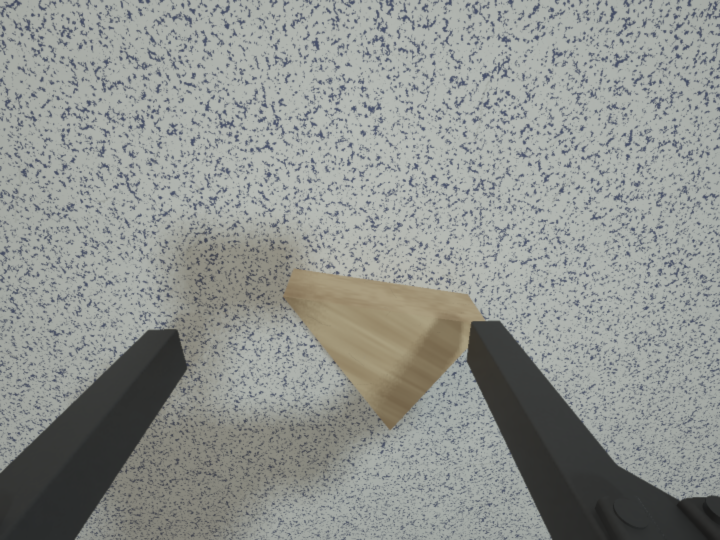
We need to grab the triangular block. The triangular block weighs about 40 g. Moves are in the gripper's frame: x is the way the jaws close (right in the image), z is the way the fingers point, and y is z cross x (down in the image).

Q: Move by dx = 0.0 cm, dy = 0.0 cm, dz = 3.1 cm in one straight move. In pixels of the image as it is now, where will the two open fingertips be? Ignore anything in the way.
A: (215, 305) and (445, 299)

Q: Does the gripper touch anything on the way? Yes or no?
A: Yes

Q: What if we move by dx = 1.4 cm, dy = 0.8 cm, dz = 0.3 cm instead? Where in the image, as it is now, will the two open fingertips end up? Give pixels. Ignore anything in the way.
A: (232, 364) and (503, 356)

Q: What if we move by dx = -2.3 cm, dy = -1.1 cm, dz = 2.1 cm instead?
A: (138, 291) and (392, 285)

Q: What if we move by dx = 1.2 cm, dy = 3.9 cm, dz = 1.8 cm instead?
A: (249, 400) and (473, 394)
